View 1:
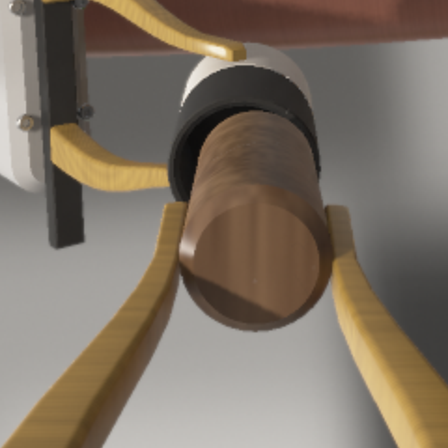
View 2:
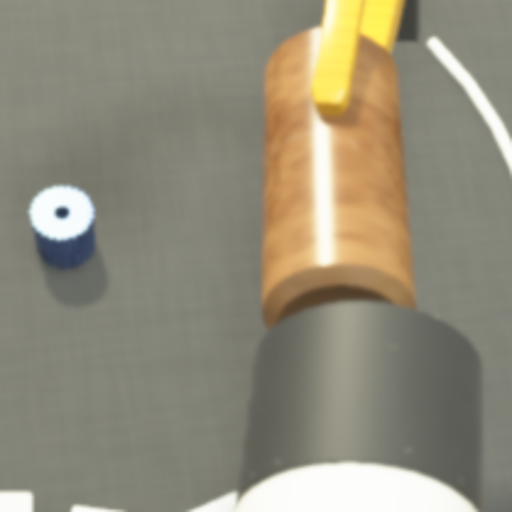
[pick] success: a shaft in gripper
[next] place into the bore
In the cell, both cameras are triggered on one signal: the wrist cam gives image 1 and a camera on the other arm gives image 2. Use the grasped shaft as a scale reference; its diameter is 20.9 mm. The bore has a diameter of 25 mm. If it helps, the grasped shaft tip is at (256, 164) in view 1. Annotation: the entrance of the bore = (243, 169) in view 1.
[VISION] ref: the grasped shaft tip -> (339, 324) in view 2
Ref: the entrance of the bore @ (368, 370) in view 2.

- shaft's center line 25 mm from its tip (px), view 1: (256, 206)
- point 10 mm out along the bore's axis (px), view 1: (242, 188)
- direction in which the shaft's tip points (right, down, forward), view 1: [-0.02, -0.16, 0.99]
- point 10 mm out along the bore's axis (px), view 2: (372, 309)
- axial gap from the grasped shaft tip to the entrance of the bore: 9.2 mm
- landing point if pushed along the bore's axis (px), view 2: (335, 380)
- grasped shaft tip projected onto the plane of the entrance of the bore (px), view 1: (256, 147)

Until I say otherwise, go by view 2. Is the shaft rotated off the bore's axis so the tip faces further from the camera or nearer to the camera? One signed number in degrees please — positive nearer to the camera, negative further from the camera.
1

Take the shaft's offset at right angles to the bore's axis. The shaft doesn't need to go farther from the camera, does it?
No, it doesn't.

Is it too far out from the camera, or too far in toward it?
Too far out from the camera, 2.8 mm.

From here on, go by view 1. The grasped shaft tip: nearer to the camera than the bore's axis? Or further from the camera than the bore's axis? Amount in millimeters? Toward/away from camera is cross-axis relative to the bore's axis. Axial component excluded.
4.5 mm nearer

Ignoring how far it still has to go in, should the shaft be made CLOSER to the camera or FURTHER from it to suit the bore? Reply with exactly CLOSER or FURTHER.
FURTHER

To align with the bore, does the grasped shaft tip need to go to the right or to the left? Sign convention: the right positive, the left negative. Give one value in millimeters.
-2.3

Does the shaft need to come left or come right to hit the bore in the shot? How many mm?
Left, 2.3 mm
